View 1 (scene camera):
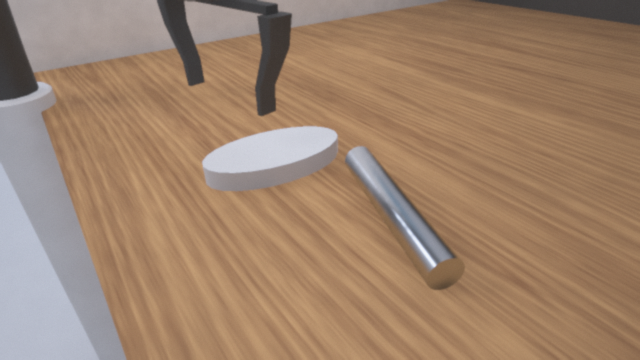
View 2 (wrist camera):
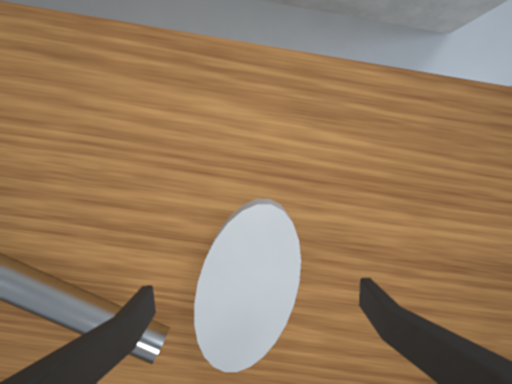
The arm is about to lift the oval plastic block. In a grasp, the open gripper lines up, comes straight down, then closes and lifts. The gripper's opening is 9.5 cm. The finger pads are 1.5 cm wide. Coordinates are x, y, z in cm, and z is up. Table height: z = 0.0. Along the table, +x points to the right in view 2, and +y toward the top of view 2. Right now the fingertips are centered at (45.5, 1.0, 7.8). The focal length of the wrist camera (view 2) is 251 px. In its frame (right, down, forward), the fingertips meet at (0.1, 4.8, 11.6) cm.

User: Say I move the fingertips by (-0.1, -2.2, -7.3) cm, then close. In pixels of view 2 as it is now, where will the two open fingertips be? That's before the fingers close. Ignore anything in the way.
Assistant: (191, 268) and (315, 264)

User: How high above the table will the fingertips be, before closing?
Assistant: 0.4 cm

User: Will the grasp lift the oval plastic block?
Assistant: Yes

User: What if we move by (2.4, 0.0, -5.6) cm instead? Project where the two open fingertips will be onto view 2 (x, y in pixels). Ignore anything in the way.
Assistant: (221, 250) and (359, 245)

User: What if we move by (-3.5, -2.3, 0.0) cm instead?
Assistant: (84, 344) and (283, 336)
